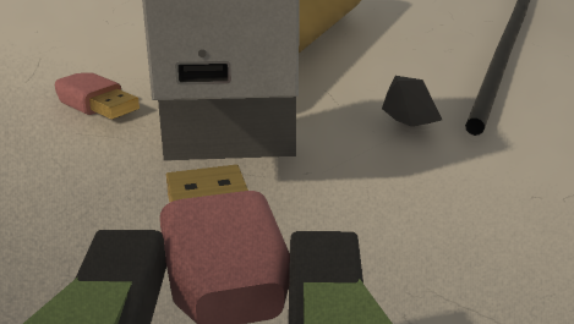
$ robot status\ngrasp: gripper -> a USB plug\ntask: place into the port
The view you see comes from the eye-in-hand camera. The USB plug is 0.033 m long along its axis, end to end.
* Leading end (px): (203, 179)
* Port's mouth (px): (203, 72)
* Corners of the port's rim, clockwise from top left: (177, 64), (227, 63), (228, 81), (179, 82)
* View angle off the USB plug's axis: 30 degrees
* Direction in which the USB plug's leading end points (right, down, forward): [-0.27, -0.46, 0.84]
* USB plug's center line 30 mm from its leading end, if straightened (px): (196, 293)
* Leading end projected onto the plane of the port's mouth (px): (211, 50)
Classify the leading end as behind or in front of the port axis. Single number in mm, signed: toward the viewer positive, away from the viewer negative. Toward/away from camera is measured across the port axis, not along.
6.0
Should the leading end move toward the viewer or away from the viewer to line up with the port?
Away
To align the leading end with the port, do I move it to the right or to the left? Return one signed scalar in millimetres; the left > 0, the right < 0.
1.5
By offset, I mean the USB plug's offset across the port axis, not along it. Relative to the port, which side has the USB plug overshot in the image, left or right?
Right
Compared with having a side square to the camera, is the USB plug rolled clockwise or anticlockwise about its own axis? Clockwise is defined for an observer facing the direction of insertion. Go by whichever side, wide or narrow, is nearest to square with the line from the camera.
Clockwise
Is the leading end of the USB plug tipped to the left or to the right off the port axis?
Left
